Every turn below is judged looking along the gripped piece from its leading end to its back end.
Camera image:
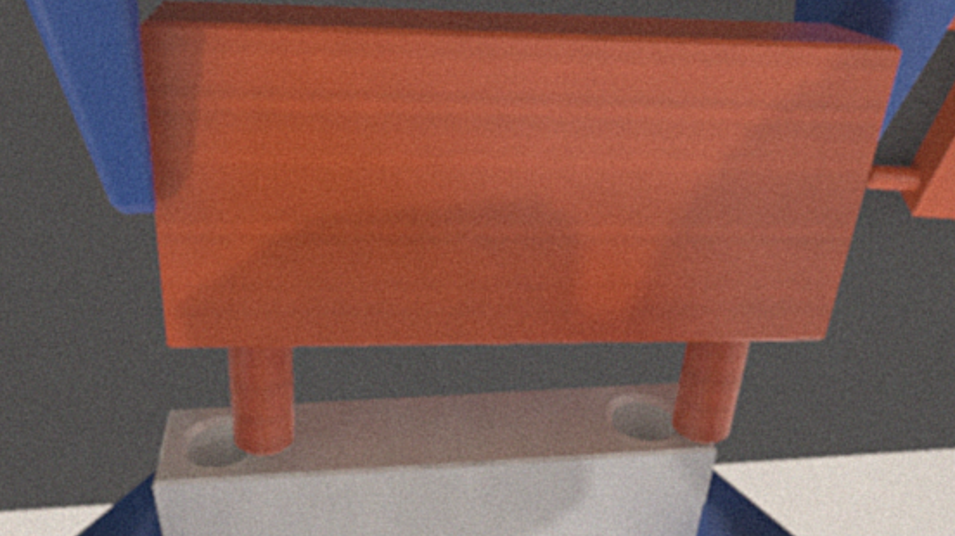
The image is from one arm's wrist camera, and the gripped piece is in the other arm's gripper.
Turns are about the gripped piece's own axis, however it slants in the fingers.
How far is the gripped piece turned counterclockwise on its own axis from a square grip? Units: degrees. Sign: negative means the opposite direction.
+9

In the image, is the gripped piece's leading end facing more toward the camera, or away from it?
Away

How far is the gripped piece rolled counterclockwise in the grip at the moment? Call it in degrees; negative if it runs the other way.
+9
